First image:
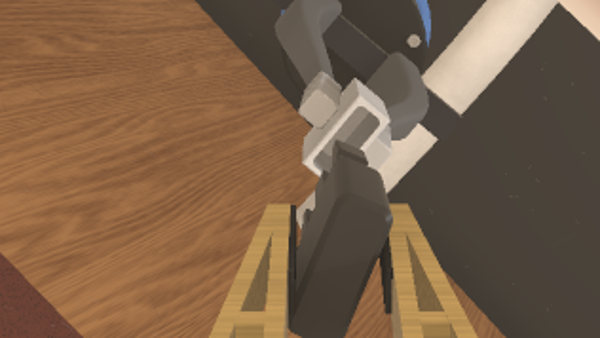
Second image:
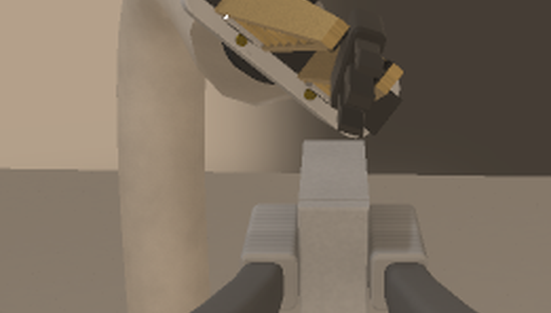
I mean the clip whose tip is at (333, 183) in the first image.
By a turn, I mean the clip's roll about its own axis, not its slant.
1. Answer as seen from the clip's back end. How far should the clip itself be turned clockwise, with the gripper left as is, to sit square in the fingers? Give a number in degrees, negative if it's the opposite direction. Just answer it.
-23
